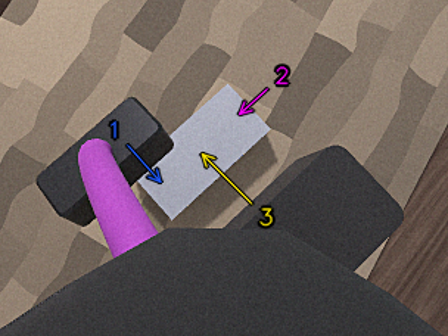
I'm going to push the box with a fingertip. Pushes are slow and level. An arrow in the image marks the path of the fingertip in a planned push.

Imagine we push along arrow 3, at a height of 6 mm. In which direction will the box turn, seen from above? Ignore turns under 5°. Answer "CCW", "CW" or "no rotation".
no rotation
